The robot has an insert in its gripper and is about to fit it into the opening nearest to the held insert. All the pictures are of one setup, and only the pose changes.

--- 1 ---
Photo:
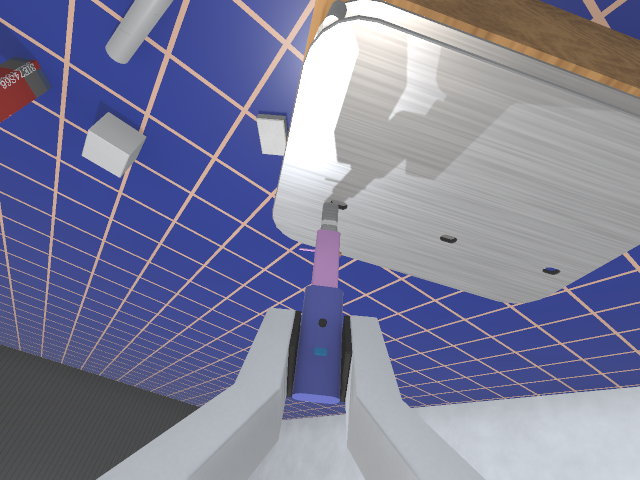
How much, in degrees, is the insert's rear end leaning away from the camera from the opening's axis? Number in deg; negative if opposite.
-2
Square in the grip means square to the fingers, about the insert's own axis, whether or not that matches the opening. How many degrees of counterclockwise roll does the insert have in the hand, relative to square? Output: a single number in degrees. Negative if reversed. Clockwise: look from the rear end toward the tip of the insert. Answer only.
-3
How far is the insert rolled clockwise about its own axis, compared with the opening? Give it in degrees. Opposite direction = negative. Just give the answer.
-9
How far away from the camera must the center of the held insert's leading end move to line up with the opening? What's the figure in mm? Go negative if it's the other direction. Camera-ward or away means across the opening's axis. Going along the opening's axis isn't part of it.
-0.9
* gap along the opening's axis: 0.5 mm

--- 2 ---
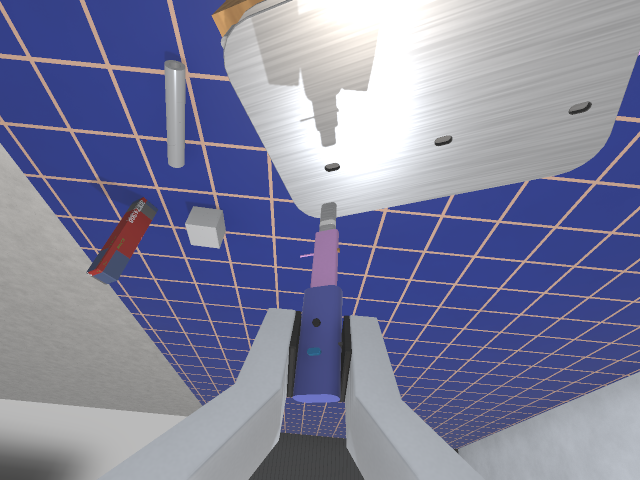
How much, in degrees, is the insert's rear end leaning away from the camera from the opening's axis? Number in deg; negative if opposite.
0
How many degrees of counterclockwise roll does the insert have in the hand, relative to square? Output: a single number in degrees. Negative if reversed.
+22
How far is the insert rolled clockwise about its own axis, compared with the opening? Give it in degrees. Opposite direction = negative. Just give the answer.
0
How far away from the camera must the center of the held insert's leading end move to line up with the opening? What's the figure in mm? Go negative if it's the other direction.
-0.1
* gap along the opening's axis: 26.9 mm
